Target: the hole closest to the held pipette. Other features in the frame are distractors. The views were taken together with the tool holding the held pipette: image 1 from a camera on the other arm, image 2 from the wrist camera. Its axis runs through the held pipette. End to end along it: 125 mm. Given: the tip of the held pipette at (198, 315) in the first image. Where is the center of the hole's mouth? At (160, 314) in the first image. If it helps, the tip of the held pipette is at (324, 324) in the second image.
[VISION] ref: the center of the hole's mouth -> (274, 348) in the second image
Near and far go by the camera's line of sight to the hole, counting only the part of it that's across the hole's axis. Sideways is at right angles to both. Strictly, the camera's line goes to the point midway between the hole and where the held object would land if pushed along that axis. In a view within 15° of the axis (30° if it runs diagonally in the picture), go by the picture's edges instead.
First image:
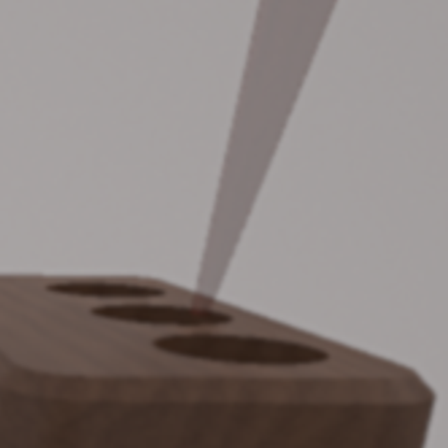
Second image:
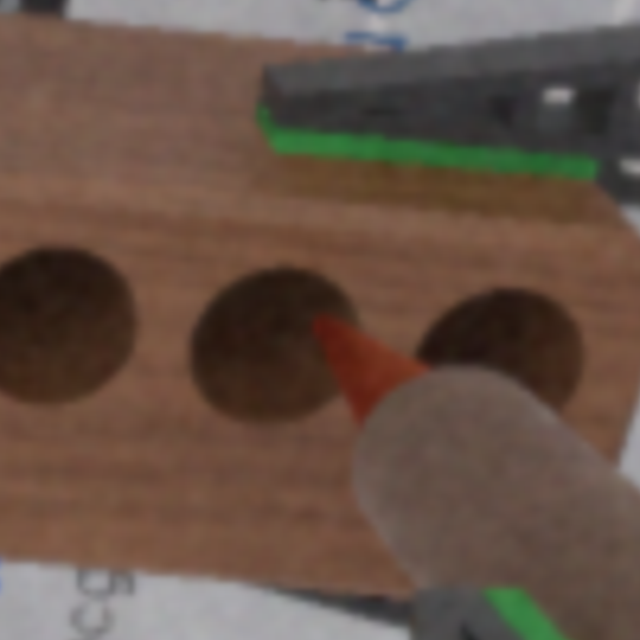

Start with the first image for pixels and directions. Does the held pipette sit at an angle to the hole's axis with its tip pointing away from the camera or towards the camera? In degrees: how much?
Towards, 8°
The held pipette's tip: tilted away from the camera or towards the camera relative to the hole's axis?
Towards
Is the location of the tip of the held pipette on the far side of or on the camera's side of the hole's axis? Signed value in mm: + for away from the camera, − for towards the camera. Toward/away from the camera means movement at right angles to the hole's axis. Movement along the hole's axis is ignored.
-2.7
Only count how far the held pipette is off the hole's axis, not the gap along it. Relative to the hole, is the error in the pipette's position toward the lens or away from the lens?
Toward the lens
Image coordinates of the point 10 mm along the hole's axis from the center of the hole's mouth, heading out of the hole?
(171, 234)
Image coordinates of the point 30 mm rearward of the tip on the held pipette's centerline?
(278, 59)
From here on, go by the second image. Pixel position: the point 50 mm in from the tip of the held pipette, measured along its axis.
(439, 448)
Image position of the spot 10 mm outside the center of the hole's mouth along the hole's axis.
(294, 388)
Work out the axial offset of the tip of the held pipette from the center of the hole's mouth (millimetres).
0.6 mm
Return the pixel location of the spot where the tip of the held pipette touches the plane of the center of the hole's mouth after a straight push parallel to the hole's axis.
(323, 322)
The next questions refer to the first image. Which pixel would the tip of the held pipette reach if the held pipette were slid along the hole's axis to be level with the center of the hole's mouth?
(198, 319)
